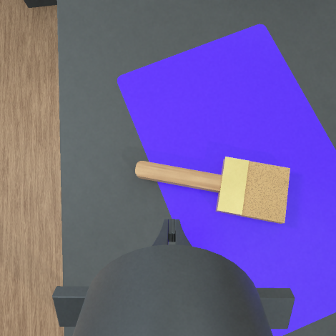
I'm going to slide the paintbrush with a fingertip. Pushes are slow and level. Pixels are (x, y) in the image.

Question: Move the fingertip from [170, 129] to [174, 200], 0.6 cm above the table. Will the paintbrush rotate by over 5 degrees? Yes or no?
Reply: Yes
